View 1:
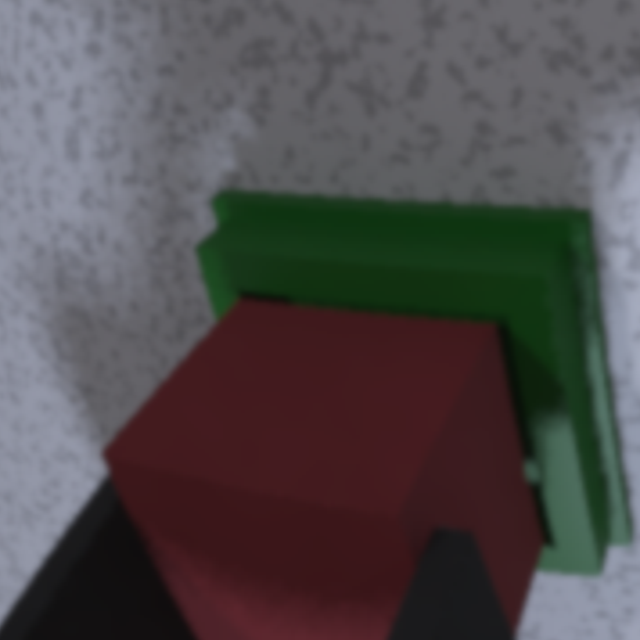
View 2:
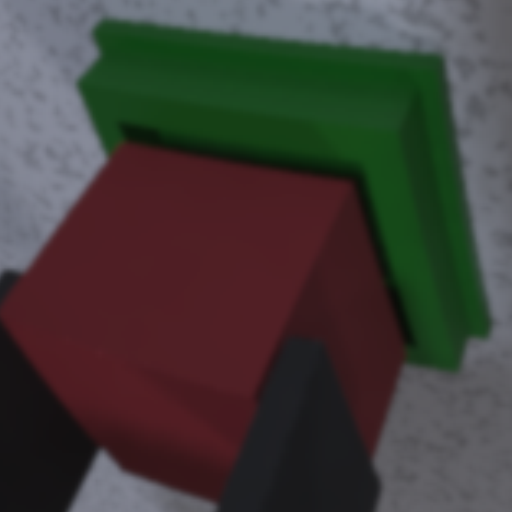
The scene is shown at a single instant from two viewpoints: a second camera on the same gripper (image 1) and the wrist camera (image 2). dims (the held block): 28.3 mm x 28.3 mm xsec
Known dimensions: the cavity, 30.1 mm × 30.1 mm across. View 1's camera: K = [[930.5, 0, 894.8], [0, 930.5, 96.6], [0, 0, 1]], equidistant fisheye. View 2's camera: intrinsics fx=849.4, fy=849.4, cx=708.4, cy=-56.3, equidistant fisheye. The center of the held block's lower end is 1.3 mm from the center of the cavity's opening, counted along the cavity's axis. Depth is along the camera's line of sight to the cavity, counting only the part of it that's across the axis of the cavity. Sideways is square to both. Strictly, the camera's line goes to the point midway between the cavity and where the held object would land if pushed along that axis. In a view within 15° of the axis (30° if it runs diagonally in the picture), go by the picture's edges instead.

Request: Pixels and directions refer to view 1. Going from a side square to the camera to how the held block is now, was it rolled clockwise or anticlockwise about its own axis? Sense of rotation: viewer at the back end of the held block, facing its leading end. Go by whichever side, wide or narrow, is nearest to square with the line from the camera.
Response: anticlockwise
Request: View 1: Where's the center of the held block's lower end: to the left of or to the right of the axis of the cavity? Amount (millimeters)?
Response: left, 0.4 mm
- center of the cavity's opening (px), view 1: (395, 429)
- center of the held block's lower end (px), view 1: (390, 431)
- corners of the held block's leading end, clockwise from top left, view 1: (238, 298), (495, 324), (544, 545), (312, 512)
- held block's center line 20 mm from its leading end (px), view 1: (312, 572)
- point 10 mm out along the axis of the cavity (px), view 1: (360, 493)
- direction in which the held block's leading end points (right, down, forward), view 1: [-0.07, -0.33, 0.94]
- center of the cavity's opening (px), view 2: (267, 244)
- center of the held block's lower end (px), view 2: (264, 257)
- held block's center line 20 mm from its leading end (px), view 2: (192, 403)
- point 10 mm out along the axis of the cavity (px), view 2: (232, 312)
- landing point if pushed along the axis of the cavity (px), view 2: (269, 248)
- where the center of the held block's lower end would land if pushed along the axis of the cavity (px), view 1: (394, 423)
